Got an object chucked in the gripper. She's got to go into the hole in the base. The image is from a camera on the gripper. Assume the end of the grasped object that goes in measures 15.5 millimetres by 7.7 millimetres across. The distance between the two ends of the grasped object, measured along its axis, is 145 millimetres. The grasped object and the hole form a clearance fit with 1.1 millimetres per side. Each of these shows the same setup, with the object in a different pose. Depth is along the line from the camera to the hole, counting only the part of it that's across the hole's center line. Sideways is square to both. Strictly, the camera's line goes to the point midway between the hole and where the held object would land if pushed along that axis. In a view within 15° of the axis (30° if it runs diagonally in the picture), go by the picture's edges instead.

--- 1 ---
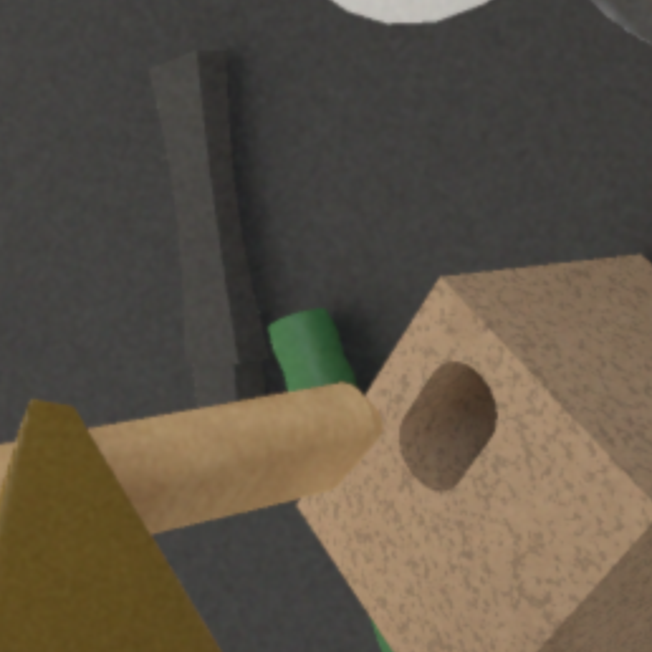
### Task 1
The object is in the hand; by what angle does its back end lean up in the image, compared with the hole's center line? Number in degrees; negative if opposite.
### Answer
0

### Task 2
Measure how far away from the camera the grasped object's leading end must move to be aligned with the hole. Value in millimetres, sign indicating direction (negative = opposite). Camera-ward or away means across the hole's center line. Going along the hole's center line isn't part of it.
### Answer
-4.1

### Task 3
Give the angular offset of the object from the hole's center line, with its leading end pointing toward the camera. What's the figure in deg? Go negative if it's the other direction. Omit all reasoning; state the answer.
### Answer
1

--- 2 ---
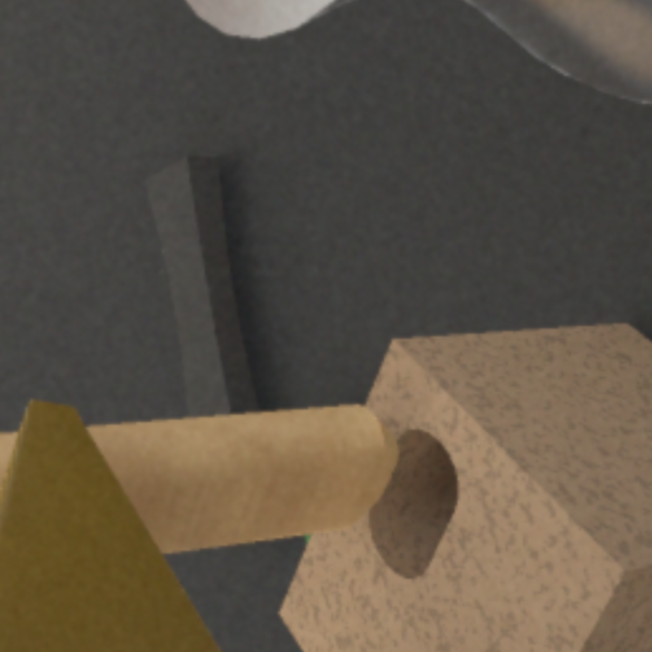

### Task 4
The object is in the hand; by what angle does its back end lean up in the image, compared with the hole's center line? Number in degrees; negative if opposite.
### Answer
1

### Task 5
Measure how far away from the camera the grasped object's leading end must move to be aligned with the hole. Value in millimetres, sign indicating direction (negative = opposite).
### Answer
-3.7

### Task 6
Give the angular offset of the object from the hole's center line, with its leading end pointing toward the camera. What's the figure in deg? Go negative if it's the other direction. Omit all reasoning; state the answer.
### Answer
1
